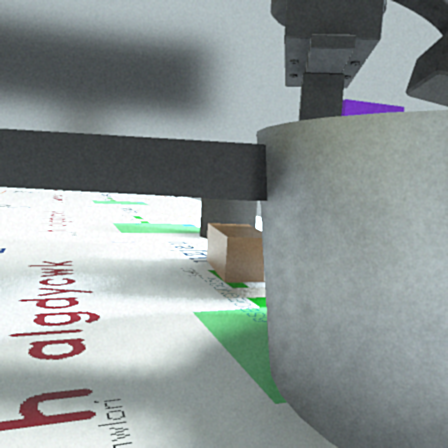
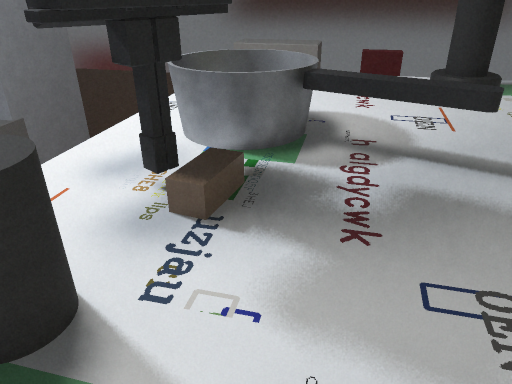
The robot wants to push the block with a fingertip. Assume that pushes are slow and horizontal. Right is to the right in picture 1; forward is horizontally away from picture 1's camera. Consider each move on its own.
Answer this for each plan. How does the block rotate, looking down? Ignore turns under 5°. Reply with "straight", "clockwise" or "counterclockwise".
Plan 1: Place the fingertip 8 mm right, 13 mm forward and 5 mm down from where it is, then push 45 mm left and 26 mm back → clockwise
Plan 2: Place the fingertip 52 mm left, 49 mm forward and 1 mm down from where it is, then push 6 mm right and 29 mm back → straight
